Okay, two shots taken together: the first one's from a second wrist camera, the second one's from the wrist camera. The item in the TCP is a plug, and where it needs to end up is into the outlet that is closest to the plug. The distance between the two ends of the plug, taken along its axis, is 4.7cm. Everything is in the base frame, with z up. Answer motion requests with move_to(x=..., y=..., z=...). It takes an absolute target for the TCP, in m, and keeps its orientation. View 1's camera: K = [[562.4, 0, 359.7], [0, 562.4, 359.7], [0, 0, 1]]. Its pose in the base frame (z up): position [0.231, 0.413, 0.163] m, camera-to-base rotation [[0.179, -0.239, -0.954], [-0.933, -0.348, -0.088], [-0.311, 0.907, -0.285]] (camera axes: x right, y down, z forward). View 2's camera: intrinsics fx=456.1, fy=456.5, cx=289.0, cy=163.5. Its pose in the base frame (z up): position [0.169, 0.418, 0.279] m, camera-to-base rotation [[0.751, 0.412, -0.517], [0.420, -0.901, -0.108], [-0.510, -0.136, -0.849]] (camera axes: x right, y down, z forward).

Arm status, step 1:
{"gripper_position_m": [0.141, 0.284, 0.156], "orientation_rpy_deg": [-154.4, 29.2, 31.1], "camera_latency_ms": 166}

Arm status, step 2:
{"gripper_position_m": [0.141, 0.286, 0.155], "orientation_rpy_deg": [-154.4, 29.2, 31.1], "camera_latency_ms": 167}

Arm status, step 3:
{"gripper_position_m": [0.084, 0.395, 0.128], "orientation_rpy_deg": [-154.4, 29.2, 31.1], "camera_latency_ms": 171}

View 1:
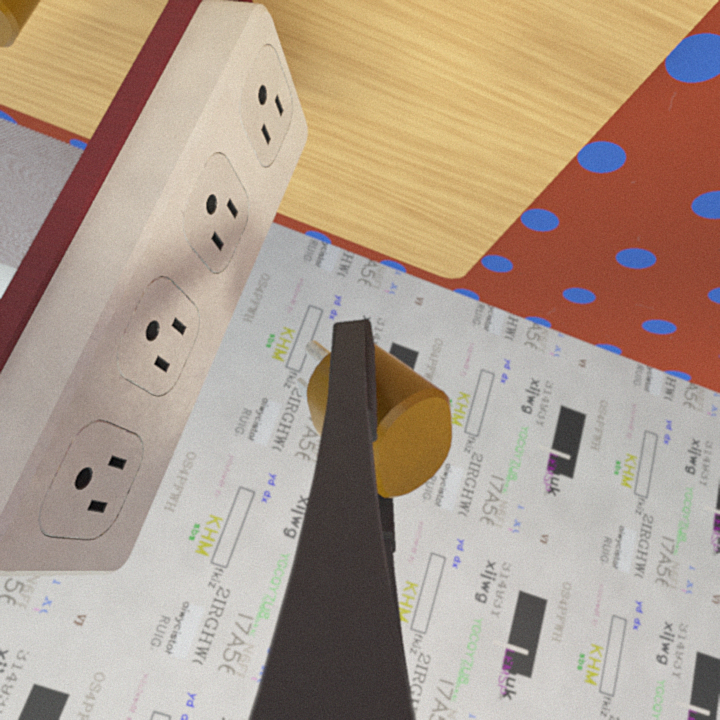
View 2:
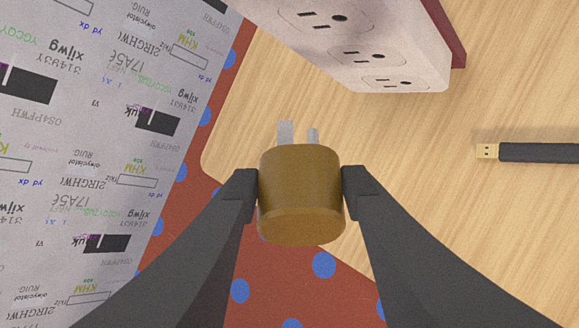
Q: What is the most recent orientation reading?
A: [-154.4, 29.2, 31.1]
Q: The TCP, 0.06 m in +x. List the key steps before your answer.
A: Now at [0.084, 0.395, 0.128]
Move by [0.060, 0.000, 0.000]
x: 0.084 + 0.060 = 0.144
y: 0.395 + 0.000 = 0.395
z: 0.128 + 0.000 = 0.128
Final answer: move_to(x=0.144, y=0.395, z=0.128)
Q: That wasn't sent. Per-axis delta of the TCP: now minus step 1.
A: [-0.057, 0.111, -0.028]
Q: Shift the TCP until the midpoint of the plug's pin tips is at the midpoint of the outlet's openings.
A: move_to(x=0.079, y=0.439, z=0.136)
